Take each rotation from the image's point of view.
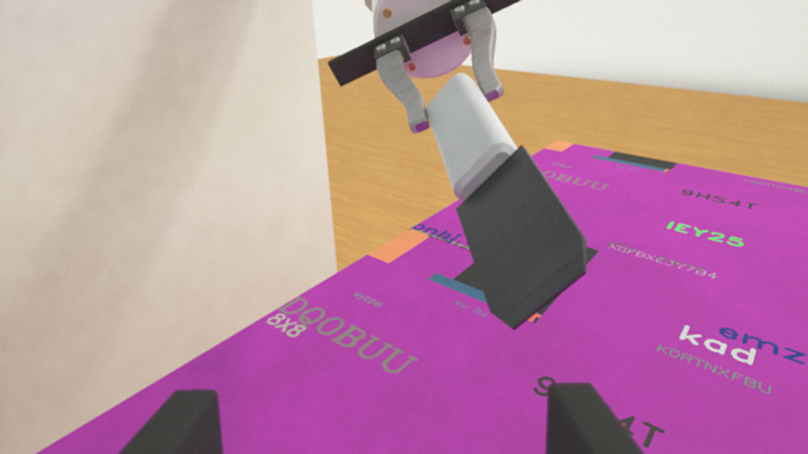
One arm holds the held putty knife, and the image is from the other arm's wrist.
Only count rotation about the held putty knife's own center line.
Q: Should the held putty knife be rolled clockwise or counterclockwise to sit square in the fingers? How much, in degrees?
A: Clockwise, 25 degrees
